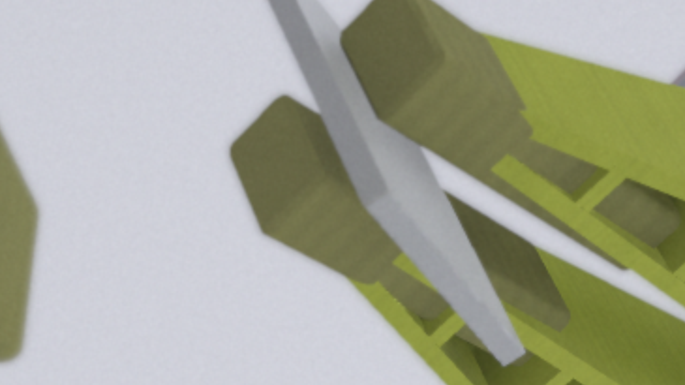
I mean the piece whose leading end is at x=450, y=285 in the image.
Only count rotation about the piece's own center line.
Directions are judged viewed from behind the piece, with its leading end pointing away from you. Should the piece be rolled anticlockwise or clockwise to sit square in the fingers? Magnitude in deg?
15° clockwise
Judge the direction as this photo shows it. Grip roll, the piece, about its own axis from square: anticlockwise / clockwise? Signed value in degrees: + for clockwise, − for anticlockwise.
15
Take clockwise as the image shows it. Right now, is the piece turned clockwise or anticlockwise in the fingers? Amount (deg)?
15° clockwise
